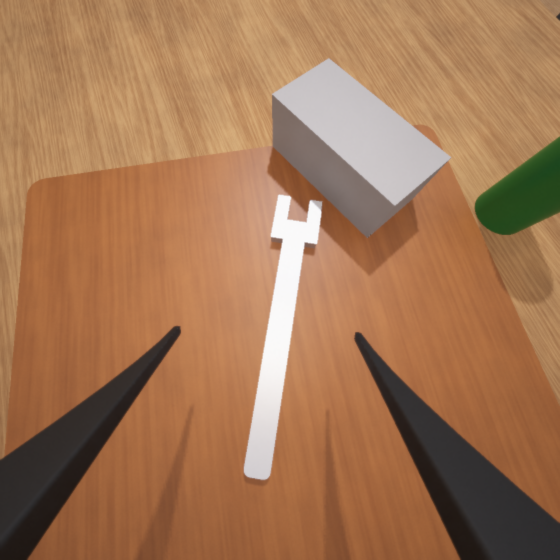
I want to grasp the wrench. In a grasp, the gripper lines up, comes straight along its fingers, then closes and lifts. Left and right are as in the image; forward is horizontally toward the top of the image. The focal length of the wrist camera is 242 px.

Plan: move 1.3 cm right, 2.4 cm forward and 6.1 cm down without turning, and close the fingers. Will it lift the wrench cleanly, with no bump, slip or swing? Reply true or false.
true

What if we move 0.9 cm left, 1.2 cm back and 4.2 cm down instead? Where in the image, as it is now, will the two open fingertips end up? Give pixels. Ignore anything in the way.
(187, 351) and (322, 356)

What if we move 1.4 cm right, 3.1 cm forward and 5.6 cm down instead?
(229, 294) and (346, 298)
